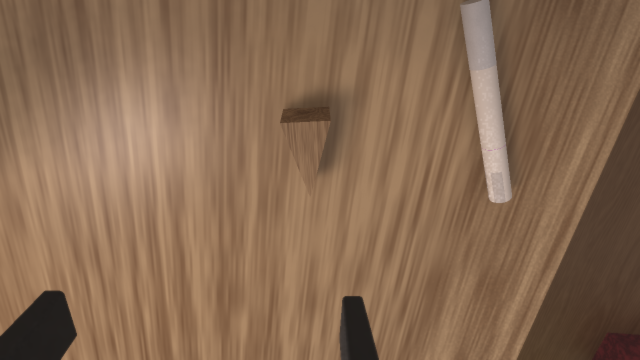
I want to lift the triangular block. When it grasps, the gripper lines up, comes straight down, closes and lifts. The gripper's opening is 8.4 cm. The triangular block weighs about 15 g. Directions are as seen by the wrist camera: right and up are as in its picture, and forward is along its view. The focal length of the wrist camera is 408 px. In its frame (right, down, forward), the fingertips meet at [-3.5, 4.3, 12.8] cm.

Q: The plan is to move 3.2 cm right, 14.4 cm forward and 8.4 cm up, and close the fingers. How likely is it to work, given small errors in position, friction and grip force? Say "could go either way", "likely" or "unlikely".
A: likely
